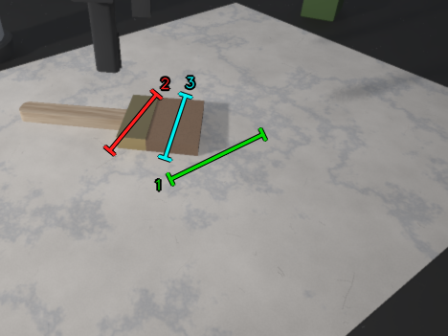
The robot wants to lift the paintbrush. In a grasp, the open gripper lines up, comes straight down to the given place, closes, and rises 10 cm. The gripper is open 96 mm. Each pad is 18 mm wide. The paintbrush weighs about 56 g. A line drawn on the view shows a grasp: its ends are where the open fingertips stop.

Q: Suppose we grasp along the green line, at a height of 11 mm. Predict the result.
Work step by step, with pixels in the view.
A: Open fingertips: (170, 179) and (262, 134)
Way in: clear.
Between the pads: nothing. They close 10 mm to the side of it.
Answer: The fingers miss it, and close on air.
